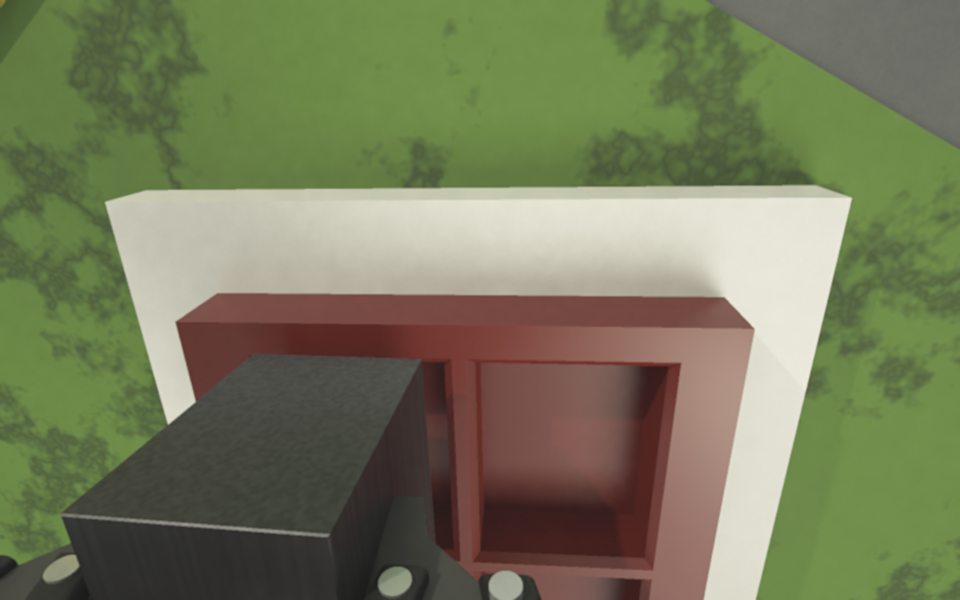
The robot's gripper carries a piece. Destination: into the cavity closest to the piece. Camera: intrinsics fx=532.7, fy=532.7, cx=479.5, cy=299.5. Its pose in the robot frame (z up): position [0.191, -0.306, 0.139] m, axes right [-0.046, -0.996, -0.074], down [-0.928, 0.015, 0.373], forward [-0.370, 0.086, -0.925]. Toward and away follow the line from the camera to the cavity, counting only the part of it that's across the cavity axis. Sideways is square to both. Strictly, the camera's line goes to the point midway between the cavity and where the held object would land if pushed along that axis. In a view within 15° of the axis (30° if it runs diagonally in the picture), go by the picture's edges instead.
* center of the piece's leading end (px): (349, 457)
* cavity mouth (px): (362, 465)
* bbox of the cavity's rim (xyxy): [258, 363, 452, 555]
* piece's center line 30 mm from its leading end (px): (288, 562)
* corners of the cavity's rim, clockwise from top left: (258, 363), (443, 366), (452, 555), (295, 548)
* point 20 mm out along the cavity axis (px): (336, 527)
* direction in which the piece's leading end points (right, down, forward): [0.13, -0.34, 0.93]
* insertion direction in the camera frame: [0.07, -0.37, 0.93]
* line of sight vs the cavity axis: 42°
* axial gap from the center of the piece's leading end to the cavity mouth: 8.4 mm
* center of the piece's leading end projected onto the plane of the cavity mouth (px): (360, 435)

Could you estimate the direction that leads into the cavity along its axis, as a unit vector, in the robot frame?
[0.00, 0.00, -1.00]

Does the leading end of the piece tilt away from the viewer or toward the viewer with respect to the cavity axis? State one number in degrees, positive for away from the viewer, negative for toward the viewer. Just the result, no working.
0

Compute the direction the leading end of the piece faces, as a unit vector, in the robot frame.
[-0.04, -0.06, -1.00]

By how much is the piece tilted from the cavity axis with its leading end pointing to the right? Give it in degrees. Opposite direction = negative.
4

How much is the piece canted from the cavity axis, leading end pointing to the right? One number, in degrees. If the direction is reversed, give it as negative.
4

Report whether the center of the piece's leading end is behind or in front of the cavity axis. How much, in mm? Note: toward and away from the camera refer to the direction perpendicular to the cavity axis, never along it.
in front, 8.5 mm

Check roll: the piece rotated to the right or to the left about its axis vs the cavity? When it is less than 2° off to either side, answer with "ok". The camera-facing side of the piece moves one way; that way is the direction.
ok

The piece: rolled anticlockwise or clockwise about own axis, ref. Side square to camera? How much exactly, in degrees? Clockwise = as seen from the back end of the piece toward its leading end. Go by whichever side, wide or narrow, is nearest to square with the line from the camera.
anticlockwise, 31°

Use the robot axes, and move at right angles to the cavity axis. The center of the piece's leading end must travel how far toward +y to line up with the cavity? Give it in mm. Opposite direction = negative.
0.7
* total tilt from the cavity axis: 4°
